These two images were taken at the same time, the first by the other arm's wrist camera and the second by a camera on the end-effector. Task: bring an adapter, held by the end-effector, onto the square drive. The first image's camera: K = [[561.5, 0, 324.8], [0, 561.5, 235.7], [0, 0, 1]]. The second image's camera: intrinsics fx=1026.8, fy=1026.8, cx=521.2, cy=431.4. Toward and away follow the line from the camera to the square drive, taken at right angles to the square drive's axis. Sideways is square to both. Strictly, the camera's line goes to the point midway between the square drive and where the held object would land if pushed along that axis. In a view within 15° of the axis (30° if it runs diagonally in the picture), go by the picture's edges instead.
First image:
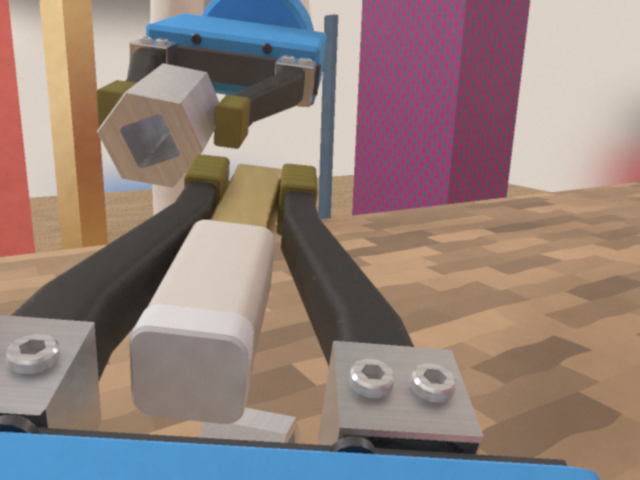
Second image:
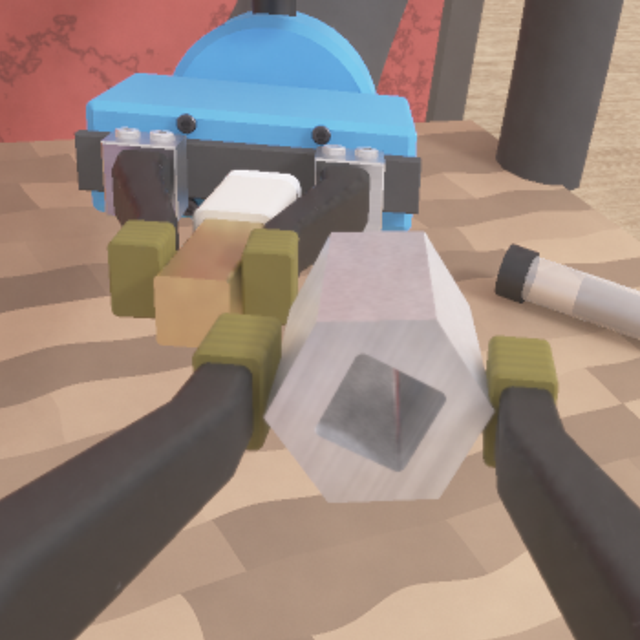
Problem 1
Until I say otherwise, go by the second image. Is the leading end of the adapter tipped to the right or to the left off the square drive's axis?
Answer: Left

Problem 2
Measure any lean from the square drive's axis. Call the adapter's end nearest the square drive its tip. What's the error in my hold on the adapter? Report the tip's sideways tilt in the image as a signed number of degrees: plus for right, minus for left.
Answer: -3°

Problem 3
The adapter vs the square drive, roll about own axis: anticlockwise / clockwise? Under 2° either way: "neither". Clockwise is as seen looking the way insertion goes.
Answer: Clockwise

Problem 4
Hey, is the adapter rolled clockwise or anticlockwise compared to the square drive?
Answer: Clockwise

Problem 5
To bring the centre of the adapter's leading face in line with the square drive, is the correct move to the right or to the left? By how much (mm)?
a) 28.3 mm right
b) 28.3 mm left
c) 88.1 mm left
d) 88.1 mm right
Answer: b

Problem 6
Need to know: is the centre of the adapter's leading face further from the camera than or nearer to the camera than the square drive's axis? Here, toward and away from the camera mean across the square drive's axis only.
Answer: Nearer

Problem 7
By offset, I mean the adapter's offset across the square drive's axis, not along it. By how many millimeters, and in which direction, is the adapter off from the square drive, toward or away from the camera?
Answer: 17.6 mm toward the camera
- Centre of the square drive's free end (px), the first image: (259, 187)
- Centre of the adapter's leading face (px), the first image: (150, 142)
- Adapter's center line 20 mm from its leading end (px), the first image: (166, 122)
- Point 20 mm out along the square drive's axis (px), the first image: (267, 163)
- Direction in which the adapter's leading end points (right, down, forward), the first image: [0.02, 0.45, -0.89]
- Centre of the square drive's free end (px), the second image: (192, 313)
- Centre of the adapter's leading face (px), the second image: (380, 306)
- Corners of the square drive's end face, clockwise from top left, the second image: (153, 275), (229, 281), (230, 350), (156, 344)
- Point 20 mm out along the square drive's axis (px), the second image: (164, 354)
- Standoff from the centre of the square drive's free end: 7.8 mm
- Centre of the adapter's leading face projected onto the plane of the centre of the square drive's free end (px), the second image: (383, 292)
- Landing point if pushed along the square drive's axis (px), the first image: (141, 150)

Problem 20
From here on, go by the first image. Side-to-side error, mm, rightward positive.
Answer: -31.7 mm

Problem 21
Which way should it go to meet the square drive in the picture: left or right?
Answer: Right
